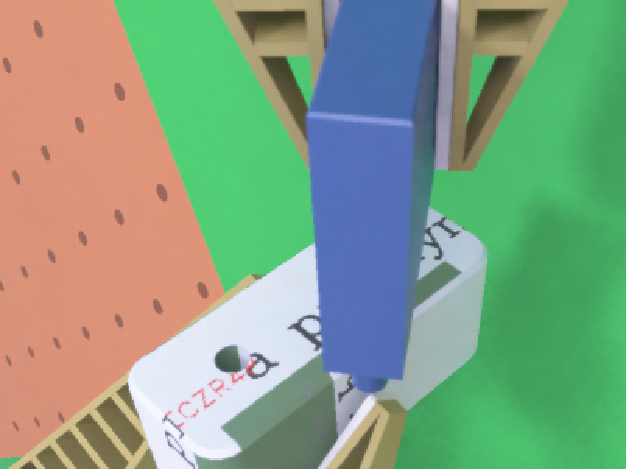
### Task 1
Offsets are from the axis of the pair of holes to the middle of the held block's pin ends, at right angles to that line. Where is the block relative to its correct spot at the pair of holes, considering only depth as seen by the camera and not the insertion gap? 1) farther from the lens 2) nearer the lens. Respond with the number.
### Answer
2
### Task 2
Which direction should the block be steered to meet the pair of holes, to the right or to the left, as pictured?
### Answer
It should be steered to the left.
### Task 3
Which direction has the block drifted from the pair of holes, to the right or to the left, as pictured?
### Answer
It has drifted to the right.
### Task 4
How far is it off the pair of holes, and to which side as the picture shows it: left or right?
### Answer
12.7 mm to the right
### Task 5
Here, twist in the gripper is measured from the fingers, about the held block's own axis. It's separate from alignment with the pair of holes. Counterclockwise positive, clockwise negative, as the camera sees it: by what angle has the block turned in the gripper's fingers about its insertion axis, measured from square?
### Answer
-7.3°
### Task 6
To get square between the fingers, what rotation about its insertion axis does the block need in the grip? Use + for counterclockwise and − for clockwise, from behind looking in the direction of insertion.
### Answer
7.3°
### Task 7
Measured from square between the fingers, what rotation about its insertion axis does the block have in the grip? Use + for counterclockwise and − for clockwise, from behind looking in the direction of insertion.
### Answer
-7.3°
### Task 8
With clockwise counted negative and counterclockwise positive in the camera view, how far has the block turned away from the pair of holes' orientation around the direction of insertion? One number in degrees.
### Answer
+37.3°
